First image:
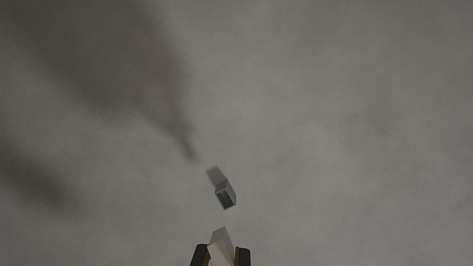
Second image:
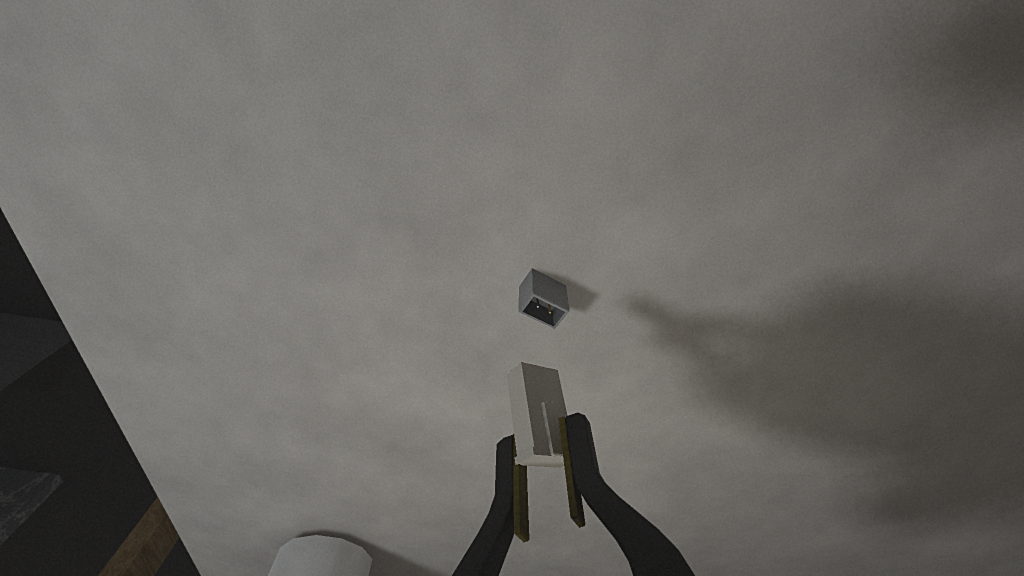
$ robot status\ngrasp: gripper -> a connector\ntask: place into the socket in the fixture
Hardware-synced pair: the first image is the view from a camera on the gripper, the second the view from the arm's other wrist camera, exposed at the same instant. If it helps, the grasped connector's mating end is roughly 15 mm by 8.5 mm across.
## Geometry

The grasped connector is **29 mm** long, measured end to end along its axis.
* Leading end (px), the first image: [223, 239]
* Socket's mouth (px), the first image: [225, 199]
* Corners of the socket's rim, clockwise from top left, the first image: [216, 194], [225, 189], [234, 204], [224, 209]
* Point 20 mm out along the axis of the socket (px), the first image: [223, 211]
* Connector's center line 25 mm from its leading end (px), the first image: [221, 255]
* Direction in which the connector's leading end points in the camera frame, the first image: [-0.03, 0.22, 0.97]
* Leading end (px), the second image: [532, 371]
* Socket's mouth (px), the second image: [544, 311]
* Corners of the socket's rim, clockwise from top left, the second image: [533, 296], [565, 312], [553, 326], [522, 311]
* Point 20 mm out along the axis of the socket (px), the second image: [545, 343]
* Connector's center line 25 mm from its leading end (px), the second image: [545, 447]
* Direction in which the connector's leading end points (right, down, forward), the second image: [-0.12, -0.77, 0.62]
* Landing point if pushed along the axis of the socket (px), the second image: [530, 300]
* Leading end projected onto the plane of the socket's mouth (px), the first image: [227, 208]
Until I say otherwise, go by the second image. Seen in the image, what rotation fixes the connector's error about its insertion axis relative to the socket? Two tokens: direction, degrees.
anticlockwise 3
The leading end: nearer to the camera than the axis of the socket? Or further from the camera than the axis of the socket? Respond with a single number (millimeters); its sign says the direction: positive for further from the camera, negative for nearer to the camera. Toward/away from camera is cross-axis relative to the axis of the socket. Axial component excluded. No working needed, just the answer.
-6.1
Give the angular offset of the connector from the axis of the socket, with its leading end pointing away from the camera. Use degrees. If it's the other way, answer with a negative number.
-18
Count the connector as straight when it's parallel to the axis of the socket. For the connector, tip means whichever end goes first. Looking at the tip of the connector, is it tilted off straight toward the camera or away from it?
Toward
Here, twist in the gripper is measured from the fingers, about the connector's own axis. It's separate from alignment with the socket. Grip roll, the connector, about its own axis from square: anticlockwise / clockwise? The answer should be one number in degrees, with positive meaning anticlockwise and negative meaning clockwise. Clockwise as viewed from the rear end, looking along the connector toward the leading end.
30
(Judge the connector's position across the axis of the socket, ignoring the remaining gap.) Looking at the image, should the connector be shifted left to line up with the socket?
No
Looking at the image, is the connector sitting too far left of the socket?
Yes
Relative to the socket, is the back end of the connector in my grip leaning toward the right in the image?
Yes
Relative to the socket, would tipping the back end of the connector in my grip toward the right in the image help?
No
